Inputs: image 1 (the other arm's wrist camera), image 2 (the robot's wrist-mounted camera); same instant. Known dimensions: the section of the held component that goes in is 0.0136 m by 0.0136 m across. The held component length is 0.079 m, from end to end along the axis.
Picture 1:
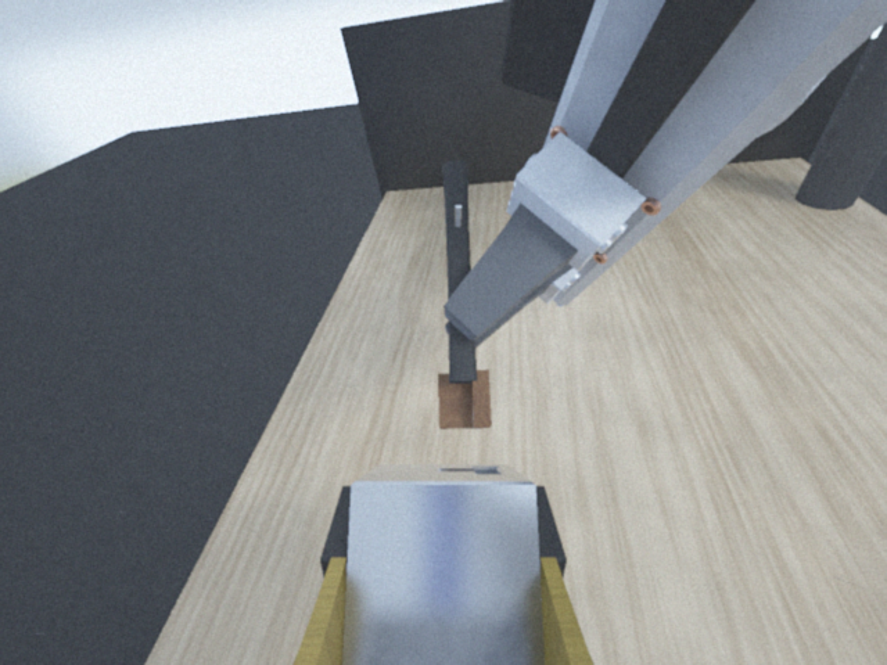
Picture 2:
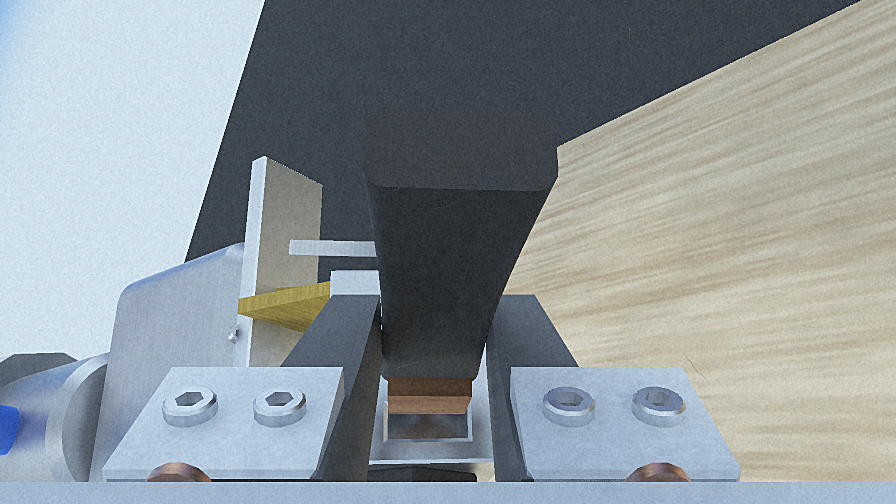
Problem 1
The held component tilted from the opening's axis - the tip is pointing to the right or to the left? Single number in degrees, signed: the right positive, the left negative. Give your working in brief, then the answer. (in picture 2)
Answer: Tip at [426, 377]
50 mm back along its center line: [441, 275]
If it were straight, that would be at [427, 284]
The difference has a component of 14.6 px to the right
At about 8.33 px/mm, that's 14.6 / 8.33 = 1.8 mm
Its tail end leans asin(1.8 / 50) = 2° that way, so its tip points to the left
So: -2

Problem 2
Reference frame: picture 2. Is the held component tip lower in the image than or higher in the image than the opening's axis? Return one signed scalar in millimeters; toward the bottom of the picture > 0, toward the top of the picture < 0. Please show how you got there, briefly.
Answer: Tip at [426, 377], opening at [427, 397]
Gap along the axis ≈ 10.6 mm
Pushed straight in, it lands at [426, 389]
Its miss has a component of 8.3 px toward the top of the picture
Scale that way ≈ 5.09 px/mm
Offset = 8.3 / 5.09 = 1.6 mm
So: -1.6

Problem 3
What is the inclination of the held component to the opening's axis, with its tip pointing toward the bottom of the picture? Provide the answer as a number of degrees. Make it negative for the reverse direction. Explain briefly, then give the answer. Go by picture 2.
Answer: Tip at [426, 377]
50 mm back along its center line: [441, 275]
If it were straight, that would be at [427, 284]
The difference has a component of 8.9 px toward the top of the picture
At about 7.82 px/mm, that's 8.9 / 7.82 = 1.1 mm
Its tail end leans asin(1.1 / 50) = 1° that way, so its tip points toward the bottom of the picture
So: 1

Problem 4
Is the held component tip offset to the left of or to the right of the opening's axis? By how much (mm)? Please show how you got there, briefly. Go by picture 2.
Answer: Tip at [426, 377], opening at [427, 397]
Gap along the axis ≈ 10.6 mm
Pushed straight in, it lands at [426, 389]
Its miss has a component of 0.7 px to the left
Scale that way ≈ 5.1 px/mm
Offset = 0.7 / 5.1 = 0.1 mm
So: 0.1 mm left

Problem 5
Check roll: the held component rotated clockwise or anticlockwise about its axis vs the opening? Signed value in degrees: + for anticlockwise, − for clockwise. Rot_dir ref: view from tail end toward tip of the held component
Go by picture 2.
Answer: -1
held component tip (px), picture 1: [464, 428]
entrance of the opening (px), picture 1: [470, 469]
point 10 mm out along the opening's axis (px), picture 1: [470, 431]
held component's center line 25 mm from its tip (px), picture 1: [461, 339]
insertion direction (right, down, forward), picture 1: [0.00, 0.97, -0.22]
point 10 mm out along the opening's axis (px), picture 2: [427, 386]
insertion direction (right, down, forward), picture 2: [-0.03, 0.38, 0.92]
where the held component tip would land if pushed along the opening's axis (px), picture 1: [464, 470]
